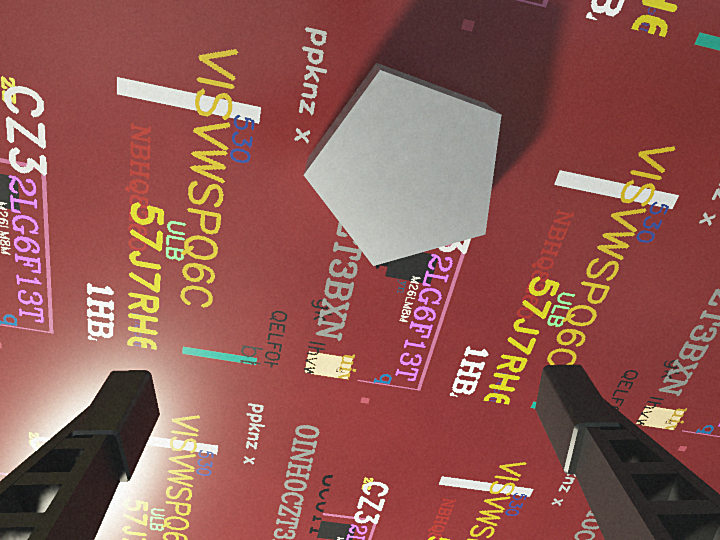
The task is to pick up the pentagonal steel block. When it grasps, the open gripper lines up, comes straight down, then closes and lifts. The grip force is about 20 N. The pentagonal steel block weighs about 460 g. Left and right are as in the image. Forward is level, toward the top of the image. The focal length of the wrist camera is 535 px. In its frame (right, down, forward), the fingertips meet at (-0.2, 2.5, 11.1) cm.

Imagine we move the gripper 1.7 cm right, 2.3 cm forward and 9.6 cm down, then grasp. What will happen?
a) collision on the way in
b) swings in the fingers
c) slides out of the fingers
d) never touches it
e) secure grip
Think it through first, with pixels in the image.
Open fingertips: (281, 159) and (507, 158)
Their height above the table: 0.5 cm
Way in: clear.
The fingers overlap it by 1.7 cm from their tips.
Width at the pads: 6.0 cm
Once gripped, the pads press on it head-on.
Weight: about 460 g
Center of mass: (405, 167), 0.4 cm horizontally from the middle of where it's gripped
The pads can hold that.
Answer: e
